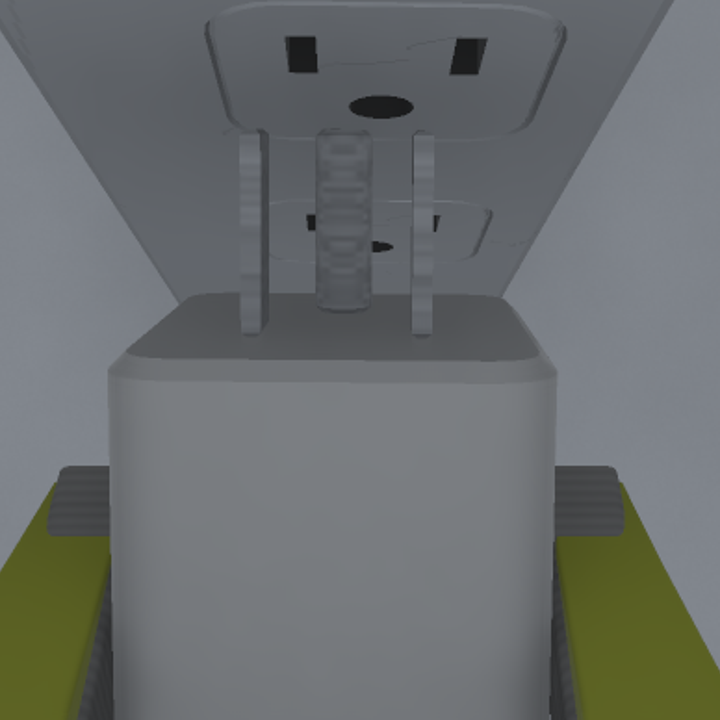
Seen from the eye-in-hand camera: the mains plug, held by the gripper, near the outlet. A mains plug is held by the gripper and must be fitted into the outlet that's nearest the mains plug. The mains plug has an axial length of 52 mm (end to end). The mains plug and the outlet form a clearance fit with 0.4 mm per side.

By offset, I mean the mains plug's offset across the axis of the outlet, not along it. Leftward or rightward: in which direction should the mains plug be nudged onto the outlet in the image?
Rightward
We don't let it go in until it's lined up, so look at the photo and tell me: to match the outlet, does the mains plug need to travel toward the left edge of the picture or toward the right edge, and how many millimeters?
Toward the right edge, 3.3 mm
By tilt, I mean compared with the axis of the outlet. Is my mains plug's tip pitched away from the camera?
No.
